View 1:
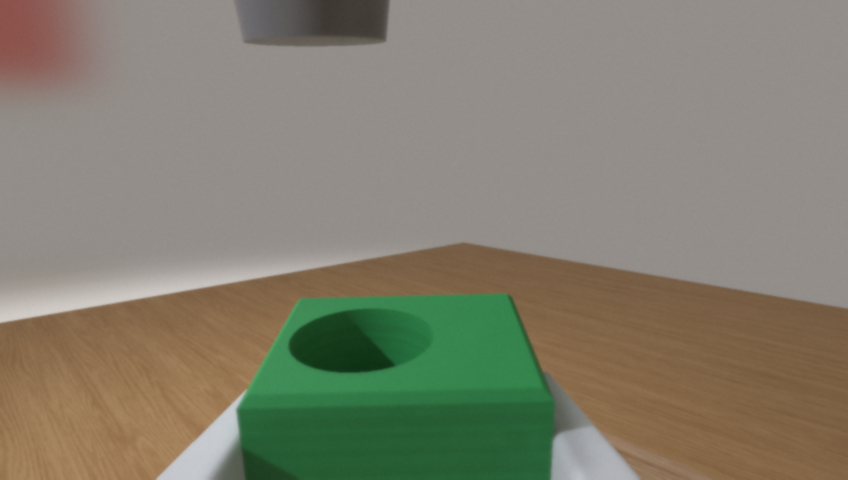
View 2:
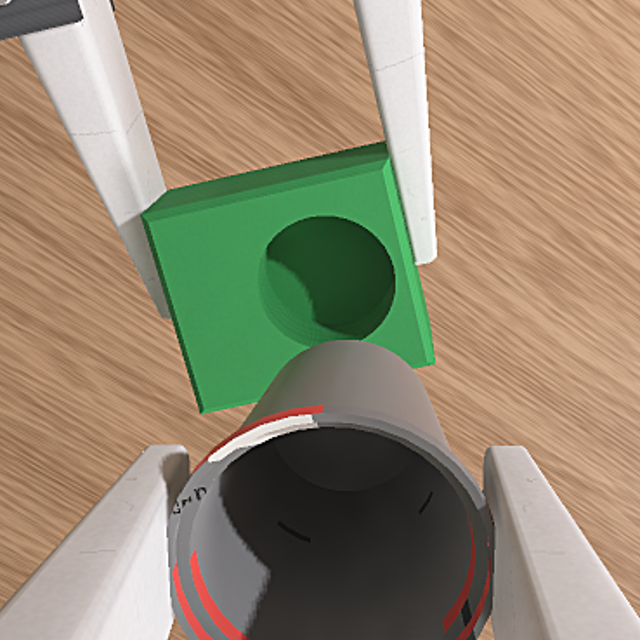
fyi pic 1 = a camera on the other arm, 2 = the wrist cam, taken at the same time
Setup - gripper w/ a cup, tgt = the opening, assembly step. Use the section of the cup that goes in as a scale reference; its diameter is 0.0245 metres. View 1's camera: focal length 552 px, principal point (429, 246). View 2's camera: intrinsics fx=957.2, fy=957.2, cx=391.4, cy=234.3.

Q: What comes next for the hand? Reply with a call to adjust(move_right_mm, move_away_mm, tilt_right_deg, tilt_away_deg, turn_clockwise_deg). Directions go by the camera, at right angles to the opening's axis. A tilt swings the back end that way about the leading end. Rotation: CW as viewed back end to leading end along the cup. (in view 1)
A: adjust(4.7, -5.9, 0, 0, 0)
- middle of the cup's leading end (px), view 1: (316, 42)
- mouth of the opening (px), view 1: (362, 336)
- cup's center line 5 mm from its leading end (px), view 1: (314, 11)
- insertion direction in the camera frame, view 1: [0.02, 0.96, 0.29]
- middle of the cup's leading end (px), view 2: (347, 418)
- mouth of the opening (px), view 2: (326, 283)
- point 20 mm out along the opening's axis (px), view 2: (319, 316)
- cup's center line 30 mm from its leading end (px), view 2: (335, 530)
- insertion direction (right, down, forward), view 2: [0.00, -0.25, 0.97]
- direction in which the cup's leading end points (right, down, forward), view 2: [0.00, -0.25, 0.97]
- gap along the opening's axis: 5.43 cm
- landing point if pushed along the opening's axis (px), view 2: (358, 301)
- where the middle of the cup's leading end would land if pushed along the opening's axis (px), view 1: (337, 326)
